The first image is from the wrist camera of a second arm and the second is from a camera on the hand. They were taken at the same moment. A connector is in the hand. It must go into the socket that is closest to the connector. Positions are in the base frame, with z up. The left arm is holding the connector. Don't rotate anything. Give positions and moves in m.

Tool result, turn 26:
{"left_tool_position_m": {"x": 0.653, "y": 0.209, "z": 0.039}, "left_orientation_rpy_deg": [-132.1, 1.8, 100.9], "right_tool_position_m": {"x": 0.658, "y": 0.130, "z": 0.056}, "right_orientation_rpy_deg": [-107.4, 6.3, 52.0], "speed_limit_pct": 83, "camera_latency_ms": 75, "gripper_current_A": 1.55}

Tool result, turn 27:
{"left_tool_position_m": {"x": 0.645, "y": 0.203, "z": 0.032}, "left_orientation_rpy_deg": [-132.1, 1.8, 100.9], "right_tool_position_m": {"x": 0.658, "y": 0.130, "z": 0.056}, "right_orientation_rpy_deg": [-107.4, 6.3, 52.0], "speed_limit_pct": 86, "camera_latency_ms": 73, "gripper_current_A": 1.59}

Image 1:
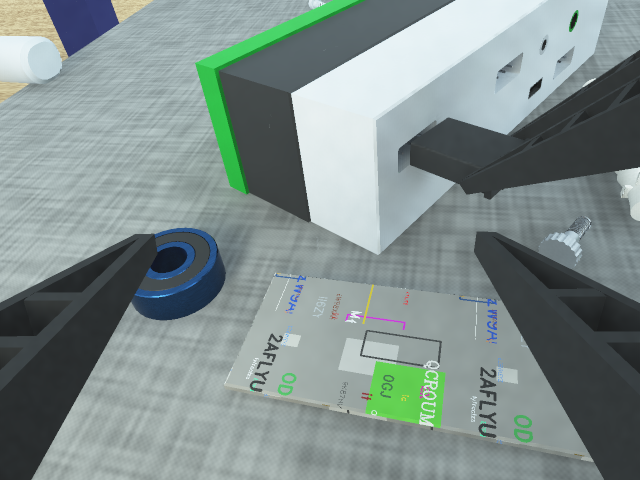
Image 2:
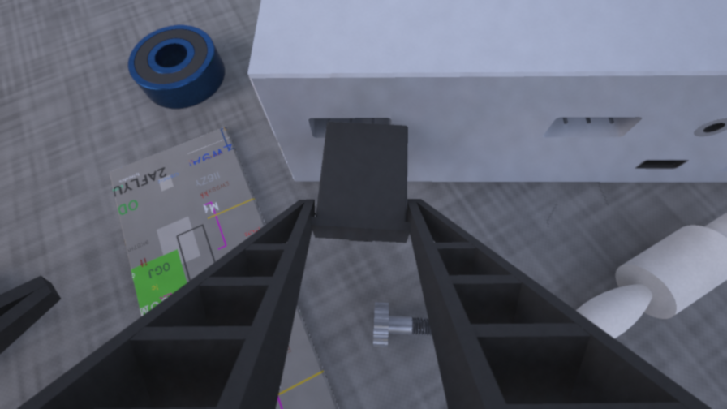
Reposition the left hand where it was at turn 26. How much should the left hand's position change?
{"x": 0.008, "y": 0.006, "z": 0.007}
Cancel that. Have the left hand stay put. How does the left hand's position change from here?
{"x": 0.000, "y": 0.000, "z": 0.000}
